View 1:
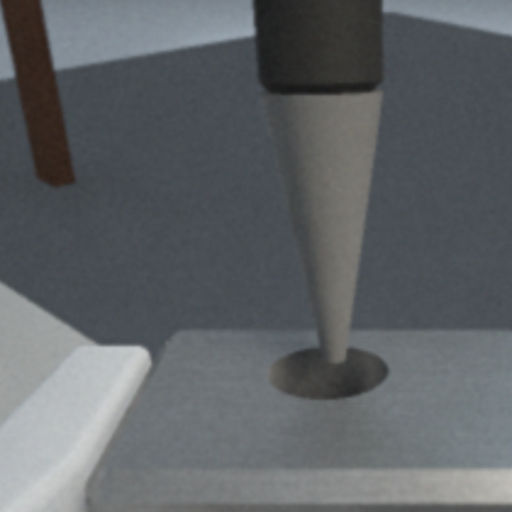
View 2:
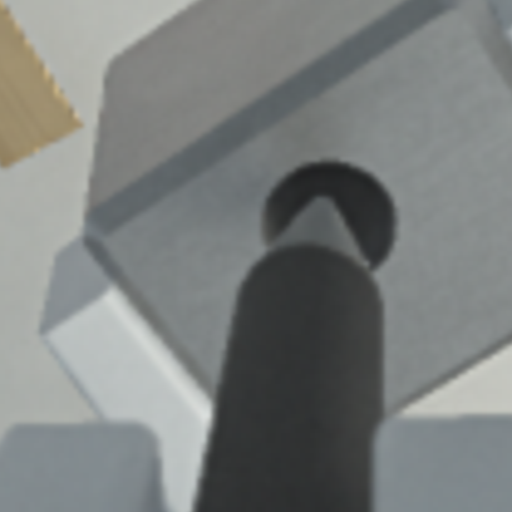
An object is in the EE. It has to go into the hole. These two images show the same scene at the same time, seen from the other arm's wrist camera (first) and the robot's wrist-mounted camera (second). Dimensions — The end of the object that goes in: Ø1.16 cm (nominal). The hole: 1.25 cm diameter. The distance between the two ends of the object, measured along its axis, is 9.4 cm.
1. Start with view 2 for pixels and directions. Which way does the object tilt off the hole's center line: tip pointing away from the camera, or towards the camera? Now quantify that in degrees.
away, 6°

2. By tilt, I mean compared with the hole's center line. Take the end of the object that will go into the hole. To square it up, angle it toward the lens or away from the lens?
Toward the lens

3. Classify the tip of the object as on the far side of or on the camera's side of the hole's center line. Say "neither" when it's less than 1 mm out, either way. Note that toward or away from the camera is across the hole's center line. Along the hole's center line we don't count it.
camera's side

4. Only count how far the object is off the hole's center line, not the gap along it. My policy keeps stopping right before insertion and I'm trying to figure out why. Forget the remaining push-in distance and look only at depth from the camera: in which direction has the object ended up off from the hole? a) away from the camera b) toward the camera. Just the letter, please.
b
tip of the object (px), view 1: x=334, y=359
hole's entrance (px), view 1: x=328, y=371
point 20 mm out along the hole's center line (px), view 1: x=318, y=178
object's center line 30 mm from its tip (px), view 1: x=320, y=52
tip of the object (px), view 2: x=321, y=208
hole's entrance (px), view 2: x=329, y=225
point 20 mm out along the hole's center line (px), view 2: x=340, y=323
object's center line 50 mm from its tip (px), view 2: x=296, y=434
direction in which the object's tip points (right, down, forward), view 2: [-0.02, -0.49, 0.87]
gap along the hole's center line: 0 mm
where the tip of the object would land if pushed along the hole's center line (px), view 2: x=321, y=206
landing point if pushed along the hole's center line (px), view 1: x=334, y=363
